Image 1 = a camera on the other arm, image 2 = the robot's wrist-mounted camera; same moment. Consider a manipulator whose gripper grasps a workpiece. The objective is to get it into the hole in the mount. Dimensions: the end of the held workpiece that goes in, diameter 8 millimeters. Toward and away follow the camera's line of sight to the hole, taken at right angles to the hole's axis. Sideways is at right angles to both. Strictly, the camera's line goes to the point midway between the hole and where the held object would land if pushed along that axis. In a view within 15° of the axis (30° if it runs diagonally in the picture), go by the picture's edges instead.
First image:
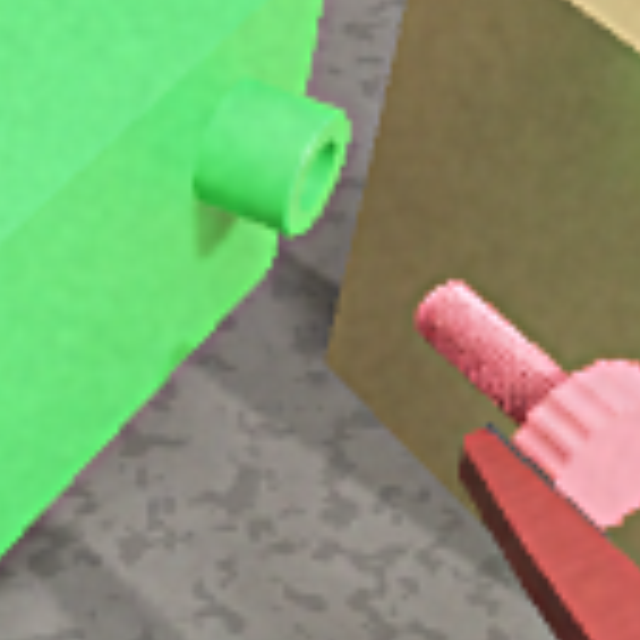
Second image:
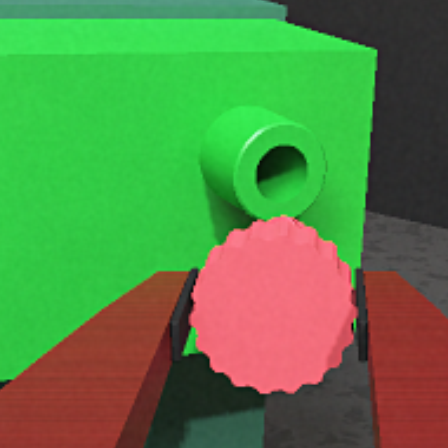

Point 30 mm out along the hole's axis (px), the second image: [379, 225]
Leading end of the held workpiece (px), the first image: [440, 308]

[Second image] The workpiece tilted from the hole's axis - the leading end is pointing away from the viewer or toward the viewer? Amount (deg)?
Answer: Away, 27°

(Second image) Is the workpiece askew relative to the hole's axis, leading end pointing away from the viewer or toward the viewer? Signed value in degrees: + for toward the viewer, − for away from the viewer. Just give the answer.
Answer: -27
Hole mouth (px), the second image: [282, 173]
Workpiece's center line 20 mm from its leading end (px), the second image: [278, 283]

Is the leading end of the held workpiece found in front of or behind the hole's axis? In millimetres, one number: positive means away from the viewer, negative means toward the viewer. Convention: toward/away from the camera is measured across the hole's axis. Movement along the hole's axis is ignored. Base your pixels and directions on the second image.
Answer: -8.0

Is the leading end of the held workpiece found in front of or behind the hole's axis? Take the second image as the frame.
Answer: In front
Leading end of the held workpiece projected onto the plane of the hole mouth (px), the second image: [216, 200]
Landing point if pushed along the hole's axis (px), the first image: [273, 241]

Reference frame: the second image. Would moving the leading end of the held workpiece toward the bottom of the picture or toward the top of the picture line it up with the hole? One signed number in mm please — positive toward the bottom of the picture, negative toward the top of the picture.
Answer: -8.8
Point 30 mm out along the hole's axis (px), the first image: [537, 258]
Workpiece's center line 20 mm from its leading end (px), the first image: [544, 402]
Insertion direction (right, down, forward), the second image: [-0.49, -0.31, 0.82]
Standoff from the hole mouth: 23.2 mm
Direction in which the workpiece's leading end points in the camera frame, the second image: [0.00, -0.29, 0.96]
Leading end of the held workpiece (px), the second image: [283, 242]
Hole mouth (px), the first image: [318, 175]

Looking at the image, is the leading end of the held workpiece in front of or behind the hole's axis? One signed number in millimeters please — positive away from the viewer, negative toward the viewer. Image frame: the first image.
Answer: -7.1

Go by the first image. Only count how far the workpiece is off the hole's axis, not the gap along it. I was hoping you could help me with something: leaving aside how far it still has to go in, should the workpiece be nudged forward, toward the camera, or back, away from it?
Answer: back
